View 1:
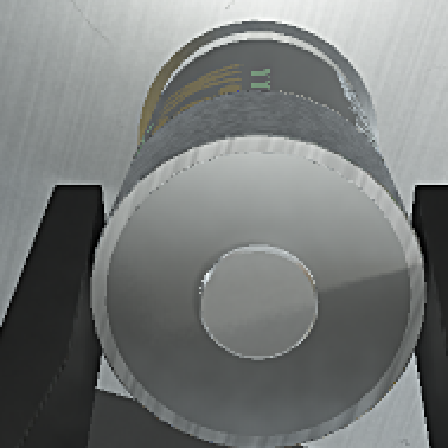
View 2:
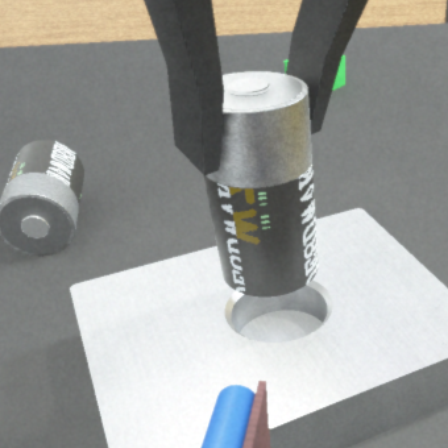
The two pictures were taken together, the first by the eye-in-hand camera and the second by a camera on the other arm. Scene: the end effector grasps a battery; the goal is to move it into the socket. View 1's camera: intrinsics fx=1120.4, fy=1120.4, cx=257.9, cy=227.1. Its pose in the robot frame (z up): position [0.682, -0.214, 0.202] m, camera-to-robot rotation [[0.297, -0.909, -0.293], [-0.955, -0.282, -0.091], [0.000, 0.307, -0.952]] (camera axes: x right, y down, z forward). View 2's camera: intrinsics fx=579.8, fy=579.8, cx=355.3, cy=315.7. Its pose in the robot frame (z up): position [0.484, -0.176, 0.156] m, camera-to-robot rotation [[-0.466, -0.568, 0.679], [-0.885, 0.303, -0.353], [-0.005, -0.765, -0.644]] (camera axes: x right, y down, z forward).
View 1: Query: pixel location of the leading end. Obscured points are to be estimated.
(258, 149)

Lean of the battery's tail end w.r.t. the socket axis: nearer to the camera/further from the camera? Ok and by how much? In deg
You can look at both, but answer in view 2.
0.0°

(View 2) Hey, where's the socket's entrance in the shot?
(279, 306)

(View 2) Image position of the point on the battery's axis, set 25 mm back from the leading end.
(262, 204)

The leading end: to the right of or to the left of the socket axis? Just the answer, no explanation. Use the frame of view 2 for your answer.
left

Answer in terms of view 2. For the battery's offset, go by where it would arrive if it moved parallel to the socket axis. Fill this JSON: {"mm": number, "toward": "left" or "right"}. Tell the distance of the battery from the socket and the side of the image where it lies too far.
{"mm": 1.4, "toward": "left"}

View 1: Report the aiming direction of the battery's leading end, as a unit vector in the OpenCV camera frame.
[0.00, -0.31, 0.95]

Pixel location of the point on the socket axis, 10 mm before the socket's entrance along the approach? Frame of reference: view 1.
(258, 156)

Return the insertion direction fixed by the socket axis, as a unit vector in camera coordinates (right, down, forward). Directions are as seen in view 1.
[0.00, -0.31, 0.95]

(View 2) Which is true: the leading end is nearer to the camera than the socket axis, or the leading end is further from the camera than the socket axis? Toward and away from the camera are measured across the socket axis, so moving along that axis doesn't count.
further

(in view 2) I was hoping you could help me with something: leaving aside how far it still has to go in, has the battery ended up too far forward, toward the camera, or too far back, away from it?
back

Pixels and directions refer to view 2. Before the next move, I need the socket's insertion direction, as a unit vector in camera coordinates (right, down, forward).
[0.01, 0.77, 0.64]

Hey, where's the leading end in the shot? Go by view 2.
(270, 268)

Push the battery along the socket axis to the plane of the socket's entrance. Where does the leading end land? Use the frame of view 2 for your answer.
(274, 303)

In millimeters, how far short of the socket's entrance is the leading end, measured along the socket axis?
15.4 mm

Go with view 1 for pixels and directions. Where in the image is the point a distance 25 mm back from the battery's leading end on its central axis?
(258, 196)

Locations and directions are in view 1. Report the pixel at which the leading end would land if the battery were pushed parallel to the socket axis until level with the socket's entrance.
(258, 126)

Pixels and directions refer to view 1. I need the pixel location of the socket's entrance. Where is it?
(258, 141)

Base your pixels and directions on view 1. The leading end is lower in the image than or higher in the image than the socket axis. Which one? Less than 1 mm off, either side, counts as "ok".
higher

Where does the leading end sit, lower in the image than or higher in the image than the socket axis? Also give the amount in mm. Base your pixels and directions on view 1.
2.4 mm higher
